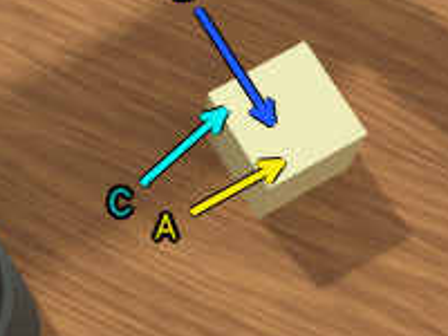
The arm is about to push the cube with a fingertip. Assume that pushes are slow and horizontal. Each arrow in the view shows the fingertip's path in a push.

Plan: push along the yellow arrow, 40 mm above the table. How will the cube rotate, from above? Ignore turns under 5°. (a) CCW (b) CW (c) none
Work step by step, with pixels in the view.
The push goes from (193, 211) to (280, 163).
In the view, it goes mostly right.
The center of mass is at (280, 132). Projected to the push's height, it's at (285, 118).
The push's line passes below the center of mass.
Pushing right, below the center of mass, turns it counterclockwise.
Answer: a
